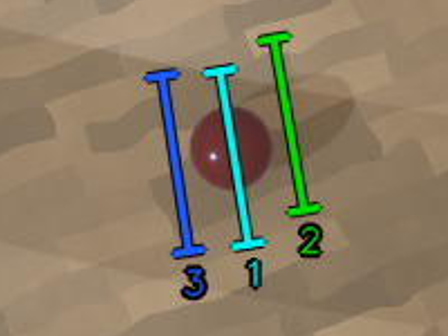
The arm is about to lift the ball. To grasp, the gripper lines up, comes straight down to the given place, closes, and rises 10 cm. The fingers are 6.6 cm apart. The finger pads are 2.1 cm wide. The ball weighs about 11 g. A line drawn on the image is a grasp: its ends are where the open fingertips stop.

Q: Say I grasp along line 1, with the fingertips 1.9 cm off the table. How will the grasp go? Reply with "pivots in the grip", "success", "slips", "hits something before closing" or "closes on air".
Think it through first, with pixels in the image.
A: Open fingertips: (219, 71) and (248, 244)
Way in: clear.
The fingers overlap it by 1.4 cm from their tips.
Width at the pads: 3.1 cm
Once gripped, the pads press on it about 10° from head-on.
Weight: about 11 g
Center of mass: (231, 147), 0.0 cm horizontally from the middle of where it's gripped
The pads can hold that.
Answer: success
